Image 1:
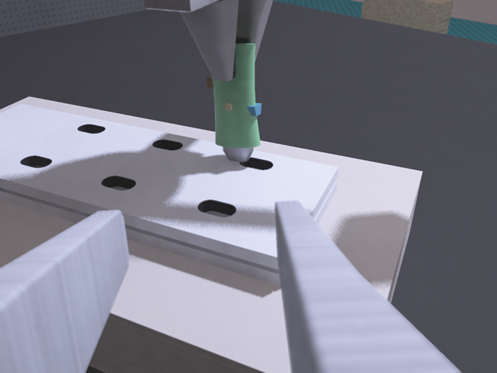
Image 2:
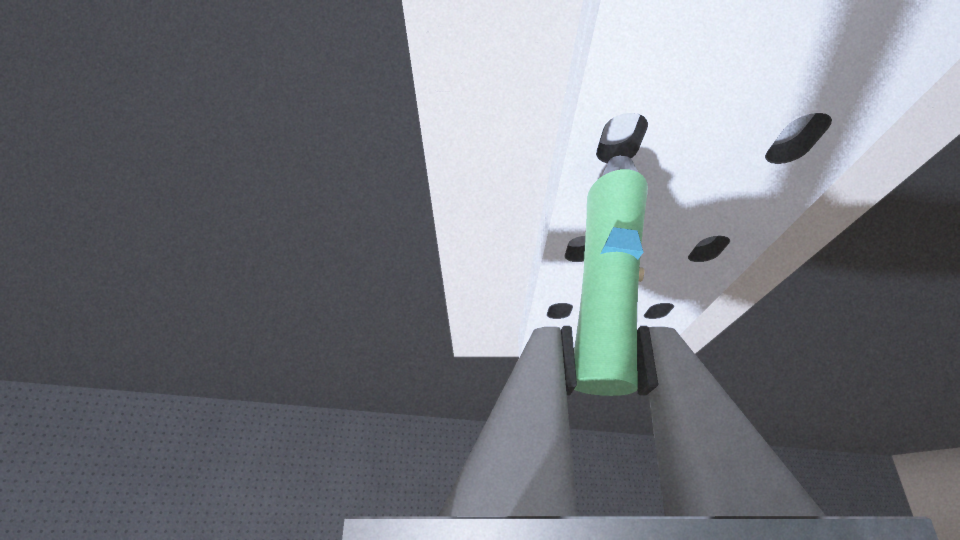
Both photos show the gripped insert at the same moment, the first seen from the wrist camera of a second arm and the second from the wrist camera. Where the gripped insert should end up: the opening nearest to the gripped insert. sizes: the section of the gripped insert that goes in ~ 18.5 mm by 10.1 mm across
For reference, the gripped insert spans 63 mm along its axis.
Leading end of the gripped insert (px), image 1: [238, 159]
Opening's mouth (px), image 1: [256, 163]
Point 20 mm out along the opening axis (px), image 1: [255, 131]
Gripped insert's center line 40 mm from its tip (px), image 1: [233, 89]
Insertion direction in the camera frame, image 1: [0.02, 0.84, 0.54]
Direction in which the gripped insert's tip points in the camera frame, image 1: [0.06, 0.93, 0.36]
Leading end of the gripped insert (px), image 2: [618, 167]
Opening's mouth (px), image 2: [621, 140]
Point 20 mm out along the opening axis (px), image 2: [631, 200]
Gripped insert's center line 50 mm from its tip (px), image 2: [605, 334]
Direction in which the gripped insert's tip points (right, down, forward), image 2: [0.16, -0.92, 0.35]
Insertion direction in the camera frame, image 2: [0.00, -0.89, 0.46]
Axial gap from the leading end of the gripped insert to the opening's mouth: 1.1 mm
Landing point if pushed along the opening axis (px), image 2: [617, 164]
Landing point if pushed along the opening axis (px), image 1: [238, 161]
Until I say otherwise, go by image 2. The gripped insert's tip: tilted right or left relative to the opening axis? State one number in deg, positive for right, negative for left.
11
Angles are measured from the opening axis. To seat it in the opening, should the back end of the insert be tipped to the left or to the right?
right
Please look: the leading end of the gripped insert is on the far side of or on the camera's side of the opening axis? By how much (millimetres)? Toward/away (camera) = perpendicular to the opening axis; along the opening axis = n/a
Far side, 10.2 mm
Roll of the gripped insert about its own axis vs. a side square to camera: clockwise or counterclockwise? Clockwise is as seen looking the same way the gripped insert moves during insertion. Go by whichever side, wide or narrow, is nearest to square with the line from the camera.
Clockwise
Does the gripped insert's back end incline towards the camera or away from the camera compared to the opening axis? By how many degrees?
Away, 3°
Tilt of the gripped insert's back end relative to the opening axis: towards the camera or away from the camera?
Away
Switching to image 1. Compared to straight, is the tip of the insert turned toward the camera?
Yes
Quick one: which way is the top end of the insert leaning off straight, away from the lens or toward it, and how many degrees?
Away from the lens, 11°
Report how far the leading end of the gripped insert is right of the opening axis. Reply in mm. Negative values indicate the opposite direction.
-10.0
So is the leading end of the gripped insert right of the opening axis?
No
